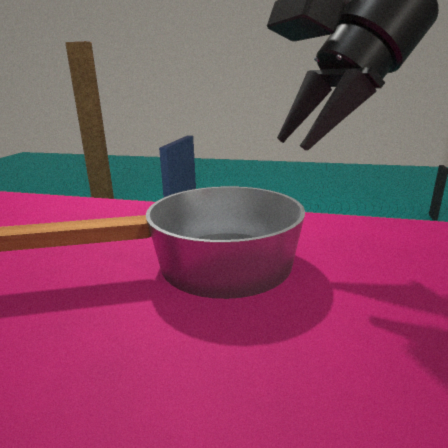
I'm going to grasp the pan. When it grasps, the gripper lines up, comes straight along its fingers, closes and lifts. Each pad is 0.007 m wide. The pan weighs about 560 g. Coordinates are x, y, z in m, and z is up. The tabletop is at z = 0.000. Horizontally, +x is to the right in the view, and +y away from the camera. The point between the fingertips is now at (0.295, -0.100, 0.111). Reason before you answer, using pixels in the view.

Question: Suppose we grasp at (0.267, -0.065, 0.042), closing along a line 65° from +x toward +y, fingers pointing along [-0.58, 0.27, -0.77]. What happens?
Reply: Open fingertips: (249, 209) and (262, 198)
Their height above the table: 0.042 m
Way in: clear.
The fingers overlap it by 0.021 m from their tips.
Width at the pads: 0.007 m
Once gripped, the pads press on it about 15° from head-on.
Weight: about 560 g
Center of mass: (216, 243)
That's more twist than the pads can resist.
Answer: It swings in the fingers, since they grip too far from its center of mass.
